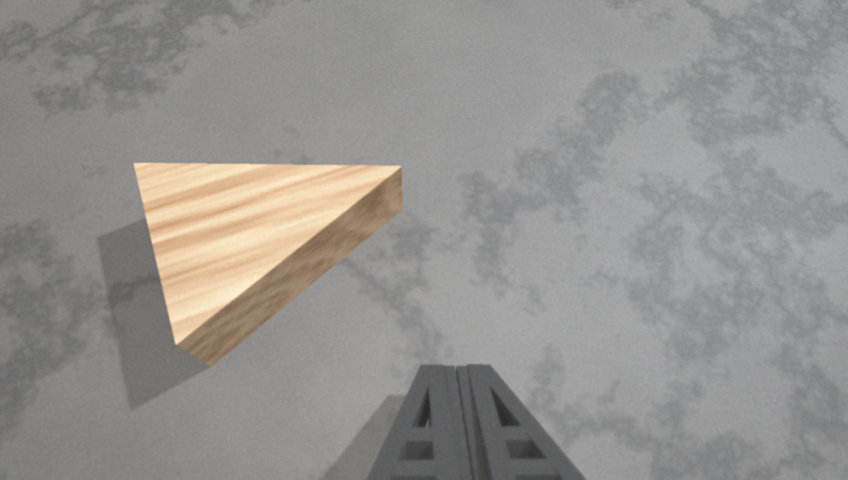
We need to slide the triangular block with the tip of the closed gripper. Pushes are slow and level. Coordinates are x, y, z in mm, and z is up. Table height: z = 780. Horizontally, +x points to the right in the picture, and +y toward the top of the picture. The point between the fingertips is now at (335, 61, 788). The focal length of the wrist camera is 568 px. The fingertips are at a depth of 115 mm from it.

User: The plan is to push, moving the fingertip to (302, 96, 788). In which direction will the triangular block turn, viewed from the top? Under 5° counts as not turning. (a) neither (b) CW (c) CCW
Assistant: c
